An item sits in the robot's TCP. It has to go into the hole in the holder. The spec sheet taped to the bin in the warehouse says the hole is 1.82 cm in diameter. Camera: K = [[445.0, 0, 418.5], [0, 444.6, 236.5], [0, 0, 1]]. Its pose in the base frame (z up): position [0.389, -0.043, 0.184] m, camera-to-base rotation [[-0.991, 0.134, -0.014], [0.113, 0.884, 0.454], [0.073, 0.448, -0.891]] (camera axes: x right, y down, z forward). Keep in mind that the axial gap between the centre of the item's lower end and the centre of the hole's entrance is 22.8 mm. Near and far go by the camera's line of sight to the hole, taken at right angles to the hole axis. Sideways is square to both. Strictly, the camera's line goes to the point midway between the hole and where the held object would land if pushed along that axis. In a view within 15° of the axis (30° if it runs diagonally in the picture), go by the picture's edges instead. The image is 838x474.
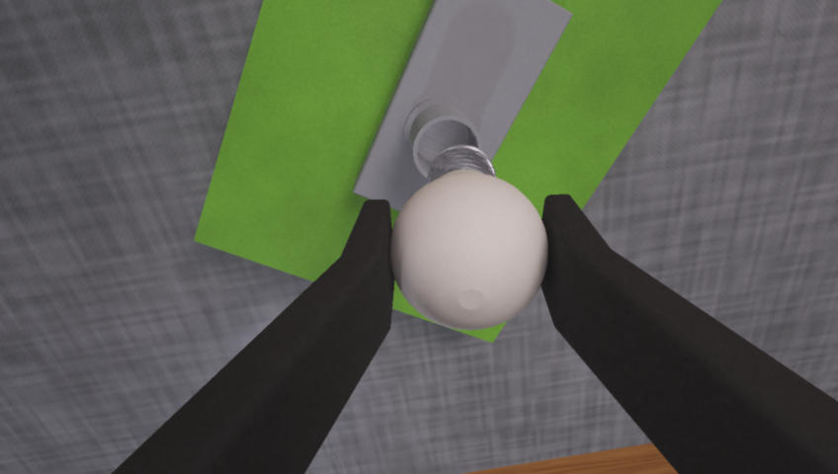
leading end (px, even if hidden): [461, 175]
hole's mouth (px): [447, 150]
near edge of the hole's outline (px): [434, 123]
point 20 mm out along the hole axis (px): [458, 172]
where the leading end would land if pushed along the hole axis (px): [449, 150]
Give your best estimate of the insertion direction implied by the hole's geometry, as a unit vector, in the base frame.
[0.00, 0.00, -1.00]
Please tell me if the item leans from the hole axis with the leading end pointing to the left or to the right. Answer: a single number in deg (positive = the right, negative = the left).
8.1
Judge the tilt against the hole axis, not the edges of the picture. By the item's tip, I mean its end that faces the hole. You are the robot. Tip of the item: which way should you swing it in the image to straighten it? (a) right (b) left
b
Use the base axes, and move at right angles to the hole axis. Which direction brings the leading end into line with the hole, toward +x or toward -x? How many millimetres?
0.4 mm +x
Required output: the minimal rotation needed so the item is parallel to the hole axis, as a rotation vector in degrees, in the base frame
[3, -7, 0]
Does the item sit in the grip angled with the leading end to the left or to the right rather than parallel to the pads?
right
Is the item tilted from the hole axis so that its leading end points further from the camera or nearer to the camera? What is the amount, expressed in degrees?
0.5° nearer
